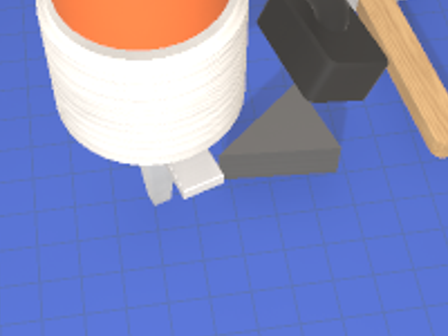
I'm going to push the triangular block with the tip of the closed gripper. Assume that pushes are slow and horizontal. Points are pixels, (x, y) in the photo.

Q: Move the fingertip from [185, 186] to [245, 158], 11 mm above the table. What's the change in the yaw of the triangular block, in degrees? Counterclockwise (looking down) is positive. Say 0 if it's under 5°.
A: 0

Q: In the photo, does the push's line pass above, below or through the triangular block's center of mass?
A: Through it

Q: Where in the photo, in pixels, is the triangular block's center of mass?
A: [284, 140]
